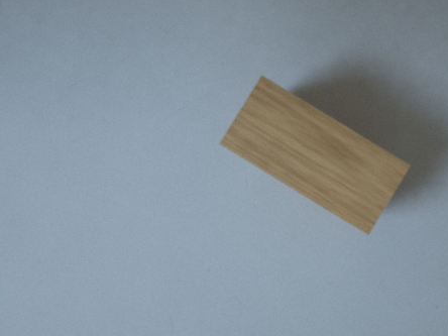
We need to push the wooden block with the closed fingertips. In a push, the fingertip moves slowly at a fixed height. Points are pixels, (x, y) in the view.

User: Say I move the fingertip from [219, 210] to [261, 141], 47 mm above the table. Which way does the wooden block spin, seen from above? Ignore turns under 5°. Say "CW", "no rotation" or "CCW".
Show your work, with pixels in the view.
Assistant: In the view, it goes mostly up.
The center of mass is at [314, 156].
The push's line passes left of the center of mass.
Pushing up, left of the center of mass, turns it clockwise.
Answer: CW
